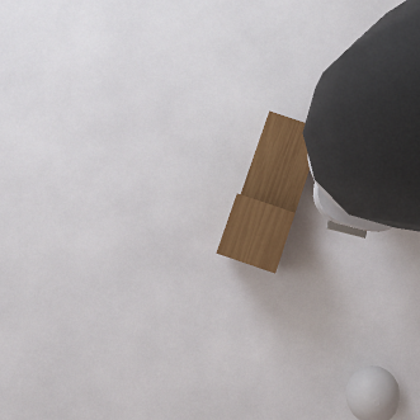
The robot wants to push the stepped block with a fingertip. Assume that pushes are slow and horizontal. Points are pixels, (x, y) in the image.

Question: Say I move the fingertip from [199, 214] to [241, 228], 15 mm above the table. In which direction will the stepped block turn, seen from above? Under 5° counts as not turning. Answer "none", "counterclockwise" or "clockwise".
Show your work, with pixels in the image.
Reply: In the image, it goes mostly right.
The center of mass is at [266, 206].
The push's line passes below the center of mass.
Pushing right, below the center of mass, turns it counterclockwise.
Answer: counterclockwise
